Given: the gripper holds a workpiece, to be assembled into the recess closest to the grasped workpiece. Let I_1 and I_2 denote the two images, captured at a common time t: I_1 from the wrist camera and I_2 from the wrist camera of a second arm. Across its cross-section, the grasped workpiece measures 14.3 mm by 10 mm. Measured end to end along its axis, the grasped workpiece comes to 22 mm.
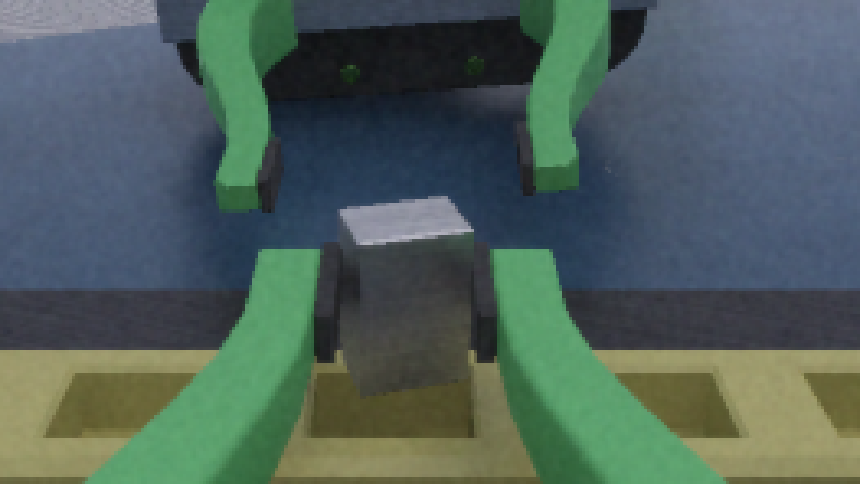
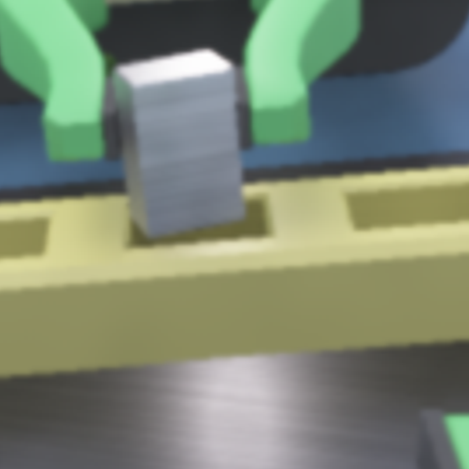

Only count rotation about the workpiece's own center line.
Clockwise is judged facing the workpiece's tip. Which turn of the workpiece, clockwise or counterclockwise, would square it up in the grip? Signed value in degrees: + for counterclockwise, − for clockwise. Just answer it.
17
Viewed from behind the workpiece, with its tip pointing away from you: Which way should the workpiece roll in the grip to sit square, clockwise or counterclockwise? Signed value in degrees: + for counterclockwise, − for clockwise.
-17
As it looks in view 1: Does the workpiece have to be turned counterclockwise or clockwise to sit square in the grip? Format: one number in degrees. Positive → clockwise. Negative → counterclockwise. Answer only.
17
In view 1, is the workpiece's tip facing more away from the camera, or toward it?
Away
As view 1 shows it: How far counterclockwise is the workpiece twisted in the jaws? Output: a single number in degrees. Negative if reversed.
17
